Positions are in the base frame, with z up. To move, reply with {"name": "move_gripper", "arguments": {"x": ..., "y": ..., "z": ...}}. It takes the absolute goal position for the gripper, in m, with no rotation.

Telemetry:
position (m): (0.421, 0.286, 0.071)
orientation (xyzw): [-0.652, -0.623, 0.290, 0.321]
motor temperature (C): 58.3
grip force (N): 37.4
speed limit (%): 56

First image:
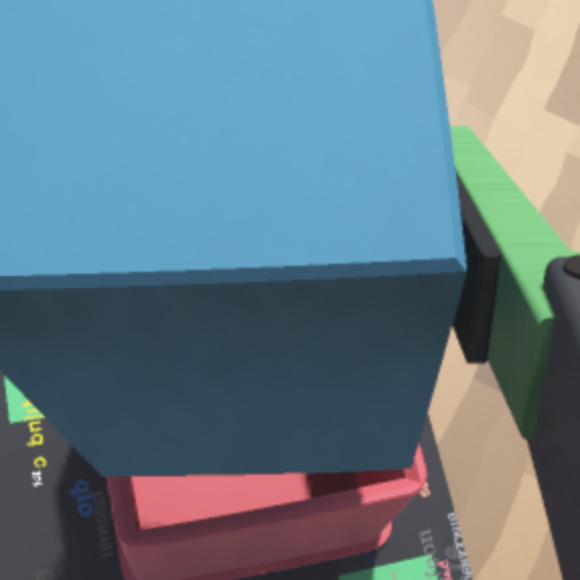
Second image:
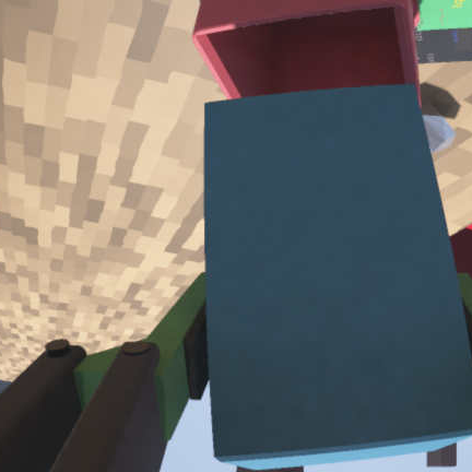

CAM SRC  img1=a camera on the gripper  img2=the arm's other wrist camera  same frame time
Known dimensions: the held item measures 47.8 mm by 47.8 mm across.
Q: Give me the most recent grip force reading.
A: 37.4 N
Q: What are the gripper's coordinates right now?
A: (0.421, 0.286, 0.071)
